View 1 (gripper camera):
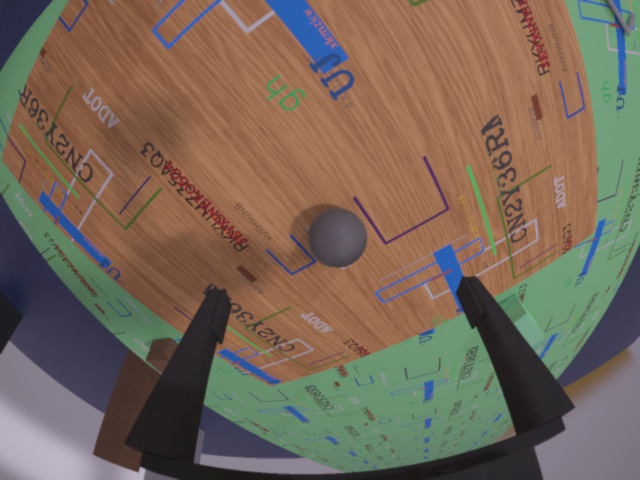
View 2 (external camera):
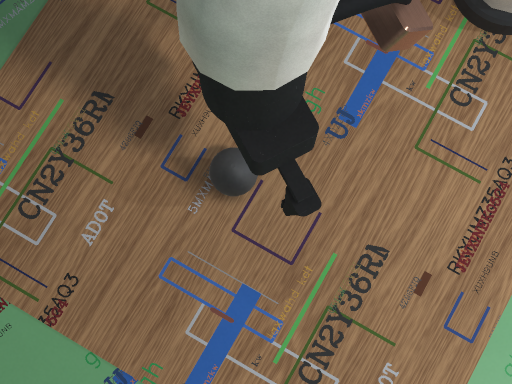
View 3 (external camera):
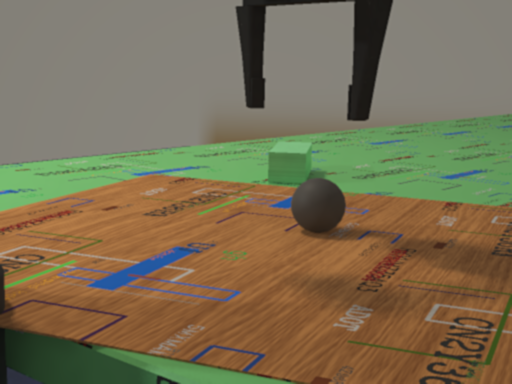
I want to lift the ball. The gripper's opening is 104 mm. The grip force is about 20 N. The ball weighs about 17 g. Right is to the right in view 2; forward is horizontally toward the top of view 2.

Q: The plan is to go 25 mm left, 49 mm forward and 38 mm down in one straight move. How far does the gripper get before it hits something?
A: All the way
